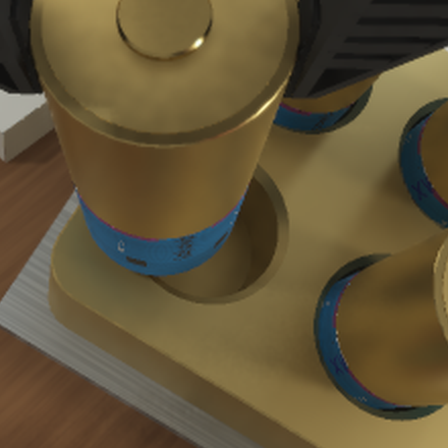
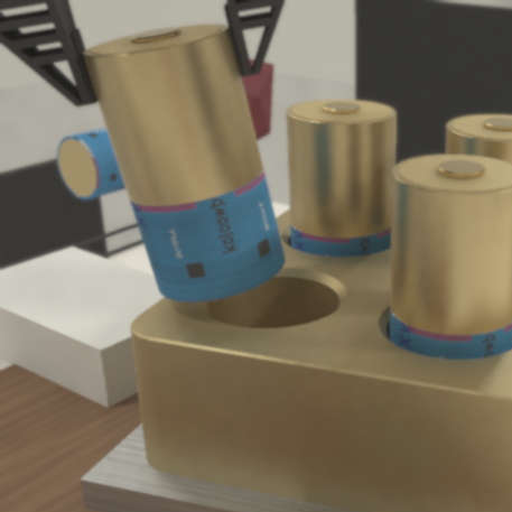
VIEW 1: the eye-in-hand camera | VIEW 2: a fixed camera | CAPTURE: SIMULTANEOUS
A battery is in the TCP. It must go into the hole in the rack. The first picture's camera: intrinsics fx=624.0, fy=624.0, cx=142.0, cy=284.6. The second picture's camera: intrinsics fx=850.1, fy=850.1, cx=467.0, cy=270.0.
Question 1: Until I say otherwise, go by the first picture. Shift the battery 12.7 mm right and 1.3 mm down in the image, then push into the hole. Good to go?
No. Swing the battery's top 10 deg right, pivoting on its lower end. Then make that move, and slide it straight in.
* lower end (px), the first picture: (159, 202)
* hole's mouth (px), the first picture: (208, 221)
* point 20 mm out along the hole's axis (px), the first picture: (235, 188)
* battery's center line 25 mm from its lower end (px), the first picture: (161, 151)
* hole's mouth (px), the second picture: (274, 295)
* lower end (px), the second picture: (223, 273)
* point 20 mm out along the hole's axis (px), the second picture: (270, 225)
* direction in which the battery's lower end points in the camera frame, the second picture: [0.13, 0.89, 0.43]
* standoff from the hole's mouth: 6.9 mm
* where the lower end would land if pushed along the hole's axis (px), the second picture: (224, 297)
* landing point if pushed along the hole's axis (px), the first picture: (154, 212)
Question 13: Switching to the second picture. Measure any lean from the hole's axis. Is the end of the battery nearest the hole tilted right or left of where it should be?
right
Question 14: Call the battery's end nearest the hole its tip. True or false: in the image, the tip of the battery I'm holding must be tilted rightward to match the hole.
False
